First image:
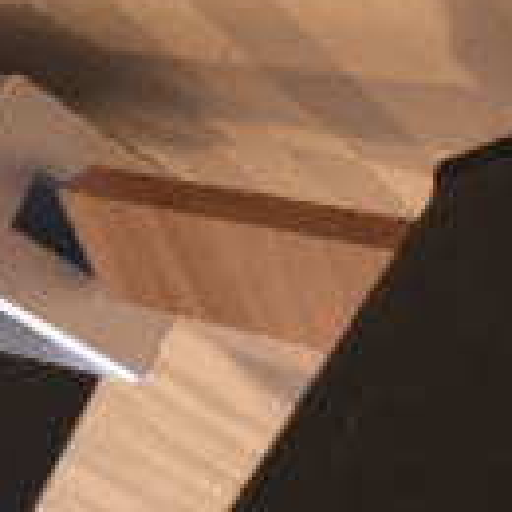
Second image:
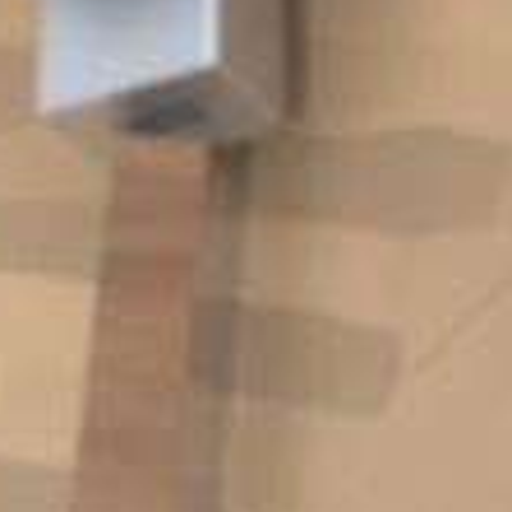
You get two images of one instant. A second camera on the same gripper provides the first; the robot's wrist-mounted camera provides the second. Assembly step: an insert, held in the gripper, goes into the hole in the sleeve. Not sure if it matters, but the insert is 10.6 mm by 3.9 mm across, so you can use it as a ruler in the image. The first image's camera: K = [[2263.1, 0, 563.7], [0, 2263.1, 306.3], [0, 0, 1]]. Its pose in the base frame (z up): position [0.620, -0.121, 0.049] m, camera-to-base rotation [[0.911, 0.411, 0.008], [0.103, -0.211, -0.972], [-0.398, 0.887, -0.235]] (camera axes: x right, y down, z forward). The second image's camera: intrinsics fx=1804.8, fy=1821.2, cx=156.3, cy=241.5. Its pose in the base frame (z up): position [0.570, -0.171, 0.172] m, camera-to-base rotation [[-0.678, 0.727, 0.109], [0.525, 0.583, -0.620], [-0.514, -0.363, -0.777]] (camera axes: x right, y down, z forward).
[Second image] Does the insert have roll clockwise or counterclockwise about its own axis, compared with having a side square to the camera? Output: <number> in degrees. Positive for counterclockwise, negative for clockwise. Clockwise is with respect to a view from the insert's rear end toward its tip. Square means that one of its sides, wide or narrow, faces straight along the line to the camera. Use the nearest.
3

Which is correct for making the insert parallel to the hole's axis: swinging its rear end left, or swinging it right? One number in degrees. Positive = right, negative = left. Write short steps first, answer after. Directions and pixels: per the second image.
Tip at (161, 144)
30 mm back along its center line: (133, 396)
If it were straight, that would be at (156, 394)
The difference has a component of 23.0 px left
At about 9.26 px/mm, that's 23.0 / 9.26 = 2.5 mm
Its rear end leans asin(2.5 / 30) = 5° that way, so its tip points right
Answer: 5

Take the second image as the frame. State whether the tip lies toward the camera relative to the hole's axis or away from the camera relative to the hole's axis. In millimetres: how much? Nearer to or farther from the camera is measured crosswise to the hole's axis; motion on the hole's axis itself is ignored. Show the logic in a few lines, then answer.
The second image: tip at (161, 144), hole at (160, 122)
The first image: tip at (99, 232), hole at (81, 232)
Let g be the gap along the axis, d the offset away from the second image's camera, and s the offset to the right in the second image
s ≈ 0.1 mm
In the second image it looks 2.5 mm out along the axis: 0.88 g + 0.47 d = 2.5
In the first image it looks -0.3 mm across the axis (down is positive): -0.61 d - 0.79 s = -0.3
Solving: g = 2.6 mm, d = 0.4 mm
Answer: Away, 0.4 mm

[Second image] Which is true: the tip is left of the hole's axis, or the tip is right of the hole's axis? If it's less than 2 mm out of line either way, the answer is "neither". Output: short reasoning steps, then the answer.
Tip at (161, 144), hole at (160, 122)
Gap along the axis ≈ 2.6 mm
Pushed straight in, it lands at (161, 123)
Its miss has a component of 1.3 px right
Scale that way ≈ 8.69 px/mm
Offset = 1.3 / 8.69 = 0.1 mm
Answer: neither

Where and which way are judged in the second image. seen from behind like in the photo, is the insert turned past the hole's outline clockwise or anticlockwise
clockwise

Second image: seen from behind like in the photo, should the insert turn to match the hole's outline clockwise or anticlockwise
anticlockwise

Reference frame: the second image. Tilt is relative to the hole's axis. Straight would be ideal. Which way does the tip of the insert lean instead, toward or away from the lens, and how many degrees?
Toward the lens, 3°

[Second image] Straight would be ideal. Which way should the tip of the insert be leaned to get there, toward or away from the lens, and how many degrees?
Away from the lens, 3°

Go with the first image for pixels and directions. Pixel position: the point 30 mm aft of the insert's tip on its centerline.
(331, 279)

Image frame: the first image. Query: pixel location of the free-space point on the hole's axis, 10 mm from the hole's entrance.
(143, 241)

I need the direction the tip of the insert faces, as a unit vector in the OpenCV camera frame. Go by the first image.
[-0.71, -0.14, 0.69]

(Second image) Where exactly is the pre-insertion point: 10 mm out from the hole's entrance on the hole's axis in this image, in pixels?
(159, 201)

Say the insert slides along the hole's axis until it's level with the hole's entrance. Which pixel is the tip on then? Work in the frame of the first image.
(83, 229)

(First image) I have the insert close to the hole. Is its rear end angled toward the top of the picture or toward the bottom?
Bottom

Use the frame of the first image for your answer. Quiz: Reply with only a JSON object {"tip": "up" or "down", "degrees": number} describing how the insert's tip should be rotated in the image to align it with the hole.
{"tip": "down", "degrees": 2}
